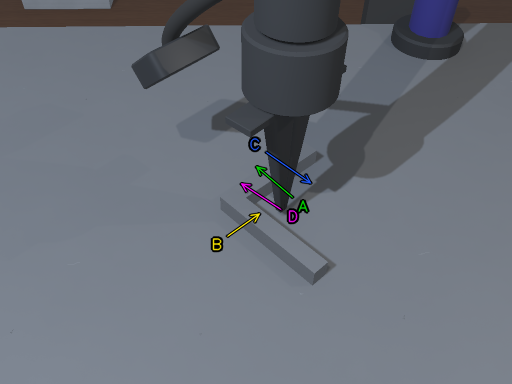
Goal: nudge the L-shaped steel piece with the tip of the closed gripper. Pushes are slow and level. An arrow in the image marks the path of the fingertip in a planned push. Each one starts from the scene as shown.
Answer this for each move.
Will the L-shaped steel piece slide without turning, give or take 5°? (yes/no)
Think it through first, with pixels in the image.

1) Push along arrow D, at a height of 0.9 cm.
Center of mass: (273, 205)
Path: (280, 209) to (241, 183)
The line of the push goes through the center of mass.
That leaves almost no lever to turn it.
Answer: yes

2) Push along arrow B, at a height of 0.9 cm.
Center of mass: (273, 205)
Path: (227, 236) to (259, 214)
The line of the push goes through the center of mass.
That leaves almost no lever to turn it.
Answer: yes
